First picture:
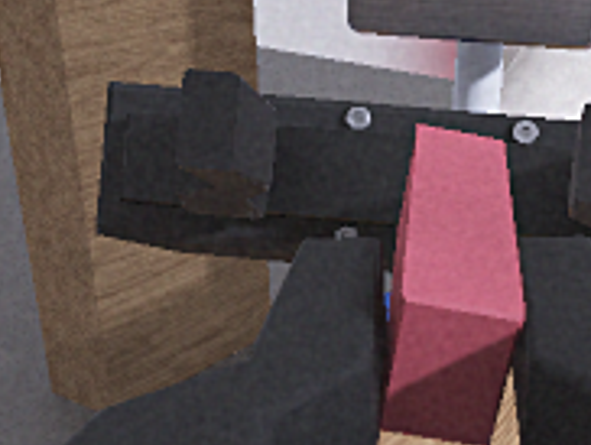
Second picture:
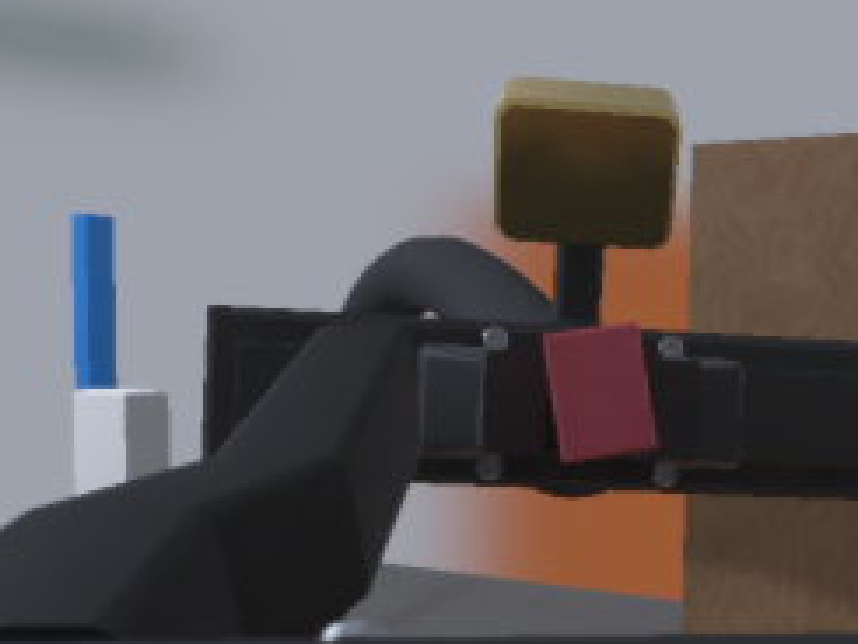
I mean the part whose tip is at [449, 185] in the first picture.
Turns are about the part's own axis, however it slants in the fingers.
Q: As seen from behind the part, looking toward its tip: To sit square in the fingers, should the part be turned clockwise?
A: no

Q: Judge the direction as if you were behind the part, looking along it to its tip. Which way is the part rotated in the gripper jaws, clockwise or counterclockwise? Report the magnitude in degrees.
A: clockwise, 12°
